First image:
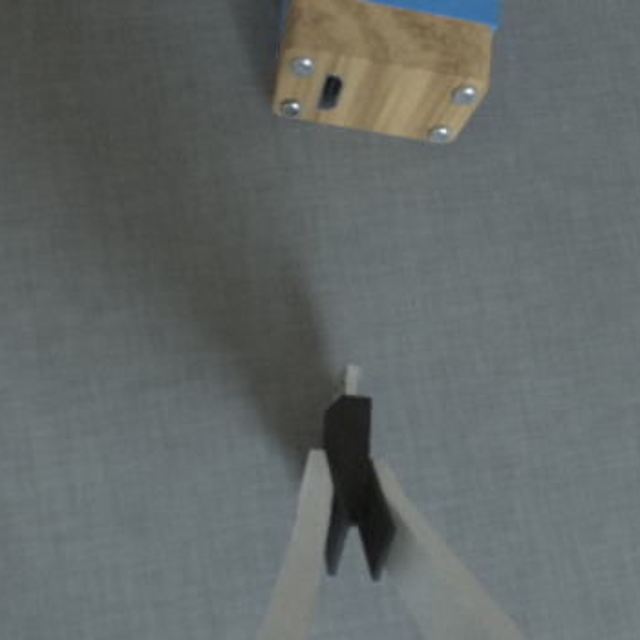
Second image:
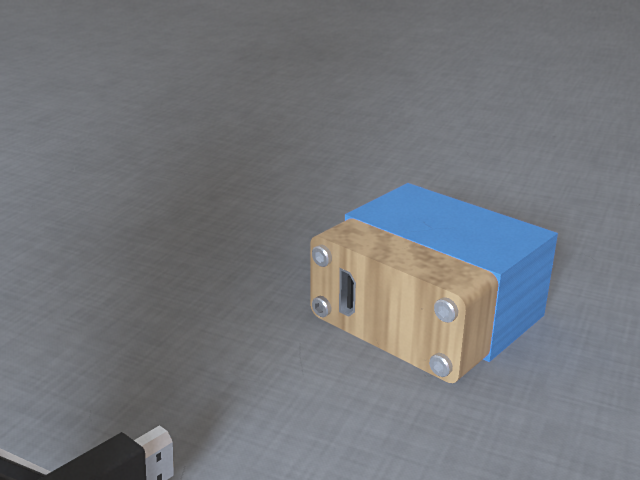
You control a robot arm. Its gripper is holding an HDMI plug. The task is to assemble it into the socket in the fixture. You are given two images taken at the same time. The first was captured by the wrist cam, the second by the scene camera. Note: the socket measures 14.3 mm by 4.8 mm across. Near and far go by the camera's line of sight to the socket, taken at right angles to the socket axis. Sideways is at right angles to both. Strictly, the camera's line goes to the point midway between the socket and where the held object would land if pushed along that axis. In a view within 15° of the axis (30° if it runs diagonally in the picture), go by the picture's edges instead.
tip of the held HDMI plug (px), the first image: (348, 372)
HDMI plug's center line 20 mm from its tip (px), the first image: (345, 445)
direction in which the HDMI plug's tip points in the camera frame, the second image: [0.65, -0.29, 0.70]
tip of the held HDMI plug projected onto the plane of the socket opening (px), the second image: (380, 313)
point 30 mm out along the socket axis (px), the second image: (278, 335)
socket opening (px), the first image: (330, 93)
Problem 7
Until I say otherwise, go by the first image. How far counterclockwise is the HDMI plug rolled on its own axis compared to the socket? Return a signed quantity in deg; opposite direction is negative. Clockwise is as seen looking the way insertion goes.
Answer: -1
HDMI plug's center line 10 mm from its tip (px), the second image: (132, 475)
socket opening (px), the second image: (347, 293)
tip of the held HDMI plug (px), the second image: (167, 453)
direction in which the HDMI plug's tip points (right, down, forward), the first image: [0.08, -0.97, 0.21]
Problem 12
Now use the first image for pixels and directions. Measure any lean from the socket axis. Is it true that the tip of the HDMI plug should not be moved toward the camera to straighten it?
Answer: No
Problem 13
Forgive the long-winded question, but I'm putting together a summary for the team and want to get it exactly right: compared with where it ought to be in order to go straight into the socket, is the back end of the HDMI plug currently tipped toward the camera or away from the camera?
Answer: Toward
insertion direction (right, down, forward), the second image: [0.67, -0.35, 0.65]
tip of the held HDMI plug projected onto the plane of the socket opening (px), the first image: (373, 104)
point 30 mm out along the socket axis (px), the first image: (320, 192)
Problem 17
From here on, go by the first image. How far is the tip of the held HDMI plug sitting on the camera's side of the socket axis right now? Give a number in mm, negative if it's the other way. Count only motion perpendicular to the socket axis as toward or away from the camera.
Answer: -3.7
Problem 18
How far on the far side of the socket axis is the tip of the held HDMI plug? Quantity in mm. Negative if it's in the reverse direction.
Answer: 3.7
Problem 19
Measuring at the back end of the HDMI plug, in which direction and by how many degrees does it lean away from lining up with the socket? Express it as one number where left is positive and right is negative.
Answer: -2°
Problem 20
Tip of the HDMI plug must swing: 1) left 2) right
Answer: 2
